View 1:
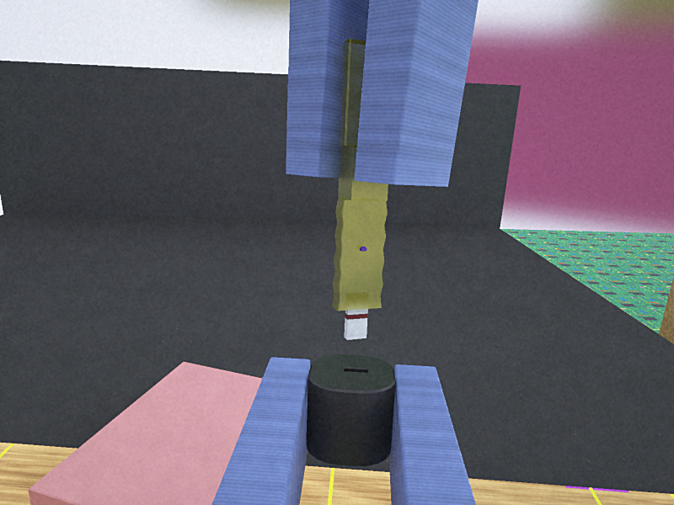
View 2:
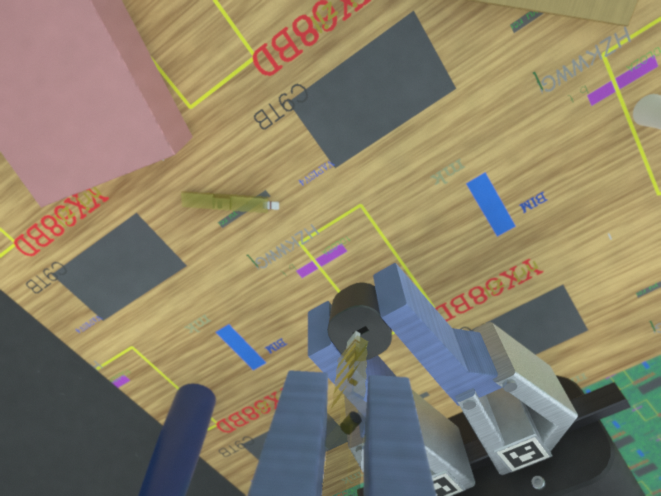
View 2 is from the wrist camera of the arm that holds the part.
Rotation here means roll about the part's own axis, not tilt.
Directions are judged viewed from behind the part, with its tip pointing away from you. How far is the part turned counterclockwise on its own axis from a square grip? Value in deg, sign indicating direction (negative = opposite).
-31

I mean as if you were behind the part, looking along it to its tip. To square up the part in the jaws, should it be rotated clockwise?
No

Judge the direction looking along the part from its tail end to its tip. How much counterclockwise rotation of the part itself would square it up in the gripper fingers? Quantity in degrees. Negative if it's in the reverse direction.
31
